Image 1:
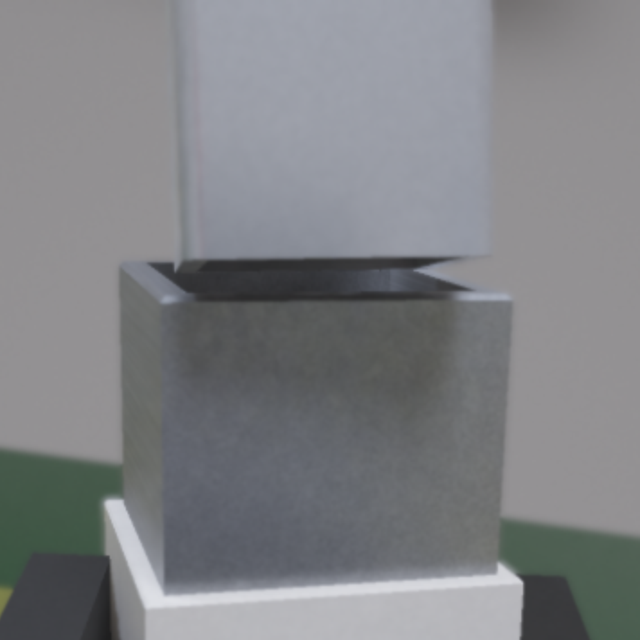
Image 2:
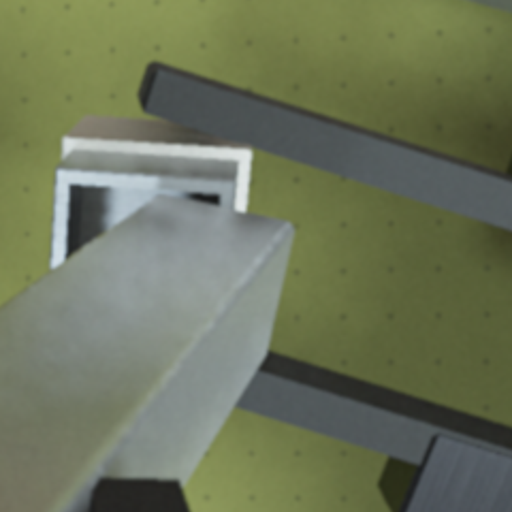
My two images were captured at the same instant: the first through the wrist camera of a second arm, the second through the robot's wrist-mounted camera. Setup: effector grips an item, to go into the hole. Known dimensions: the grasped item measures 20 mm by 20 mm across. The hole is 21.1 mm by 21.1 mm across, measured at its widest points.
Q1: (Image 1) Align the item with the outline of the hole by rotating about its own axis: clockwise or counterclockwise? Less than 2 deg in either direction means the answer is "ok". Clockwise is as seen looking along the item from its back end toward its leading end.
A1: counterclockwise

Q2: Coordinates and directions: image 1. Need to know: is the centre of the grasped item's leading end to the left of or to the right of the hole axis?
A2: right

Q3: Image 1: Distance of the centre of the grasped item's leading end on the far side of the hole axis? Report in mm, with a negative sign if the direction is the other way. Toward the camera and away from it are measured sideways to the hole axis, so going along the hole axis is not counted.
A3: -9.8

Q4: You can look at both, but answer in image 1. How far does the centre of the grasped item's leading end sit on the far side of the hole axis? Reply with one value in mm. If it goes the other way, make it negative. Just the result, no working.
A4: -9.8

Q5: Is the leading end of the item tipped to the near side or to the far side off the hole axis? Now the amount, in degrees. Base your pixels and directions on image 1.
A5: near side, 8 deg

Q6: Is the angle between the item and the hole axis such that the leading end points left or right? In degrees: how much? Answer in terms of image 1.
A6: right, 2 deg

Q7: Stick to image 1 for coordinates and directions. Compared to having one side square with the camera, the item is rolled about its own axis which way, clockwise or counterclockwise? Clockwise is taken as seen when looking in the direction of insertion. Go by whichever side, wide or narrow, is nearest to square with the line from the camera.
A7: counterclockwise
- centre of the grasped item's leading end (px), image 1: (322,264)
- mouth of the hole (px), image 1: (300,275)
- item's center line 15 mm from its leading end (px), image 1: (317,41)
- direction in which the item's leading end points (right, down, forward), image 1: [0.02, 0.99, 0.14]
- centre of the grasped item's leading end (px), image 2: (209,277)
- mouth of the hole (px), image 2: (138,263)
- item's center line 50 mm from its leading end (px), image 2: (126,366)
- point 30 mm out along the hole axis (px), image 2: (120,310)
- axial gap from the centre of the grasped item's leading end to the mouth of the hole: 1.8 mm
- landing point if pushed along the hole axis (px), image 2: (209,275)
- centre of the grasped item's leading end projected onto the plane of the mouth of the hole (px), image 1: (321,290)

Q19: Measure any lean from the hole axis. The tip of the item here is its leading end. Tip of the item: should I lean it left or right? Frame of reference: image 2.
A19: Left.

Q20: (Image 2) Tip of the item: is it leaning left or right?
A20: Right.

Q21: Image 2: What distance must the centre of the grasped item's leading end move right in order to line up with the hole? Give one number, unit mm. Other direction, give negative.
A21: -9.9

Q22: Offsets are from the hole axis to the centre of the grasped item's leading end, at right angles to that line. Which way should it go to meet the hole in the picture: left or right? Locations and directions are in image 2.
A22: Left
